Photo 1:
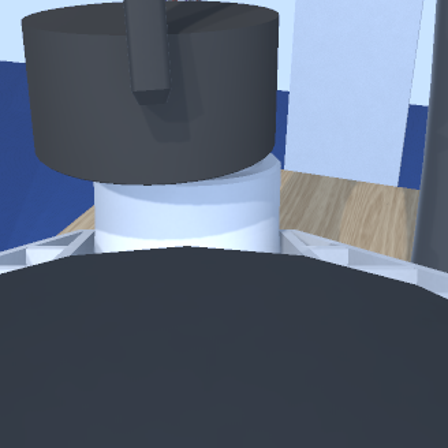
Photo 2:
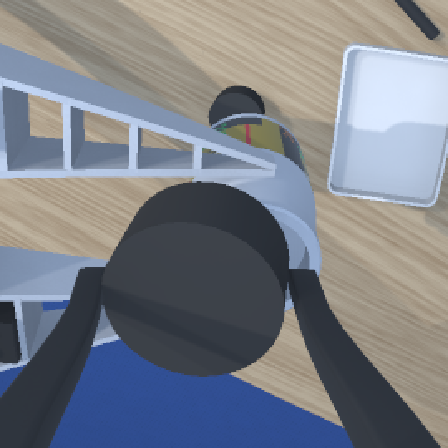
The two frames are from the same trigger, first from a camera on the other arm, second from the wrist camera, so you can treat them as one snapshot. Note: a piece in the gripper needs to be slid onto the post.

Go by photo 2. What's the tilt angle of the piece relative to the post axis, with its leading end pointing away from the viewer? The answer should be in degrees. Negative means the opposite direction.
2

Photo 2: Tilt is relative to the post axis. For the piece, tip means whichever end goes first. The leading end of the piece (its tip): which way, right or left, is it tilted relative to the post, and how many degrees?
Right, 7°

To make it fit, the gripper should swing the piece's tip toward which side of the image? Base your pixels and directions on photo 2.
Left

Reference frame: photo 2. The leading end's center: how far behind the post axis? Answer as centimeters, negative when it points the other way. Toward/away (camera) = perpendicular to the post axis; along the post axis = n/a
-0.7
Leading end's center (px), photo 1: (155, 140)
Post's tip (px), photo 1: (187, 157)
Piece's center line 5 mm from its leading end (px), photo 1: (154, 113)
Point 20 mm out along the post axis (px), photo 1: (187, 58)
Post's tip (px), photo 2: (253, 266)
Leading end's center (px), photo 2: (206, 256)
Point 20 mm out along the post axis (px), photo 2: (255, 310)
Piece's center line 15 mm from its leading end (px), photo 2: (196, 288)
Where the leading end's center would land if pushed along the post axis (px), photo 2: (207, 244)
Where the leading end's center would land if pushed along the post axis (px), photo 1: (156, 173)

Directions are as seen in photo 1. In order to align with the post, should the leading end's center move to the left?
No

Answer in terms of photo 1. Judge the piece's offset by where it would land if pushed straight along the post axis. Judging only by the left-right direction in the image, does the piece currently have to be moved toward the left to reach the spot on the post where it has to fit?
No
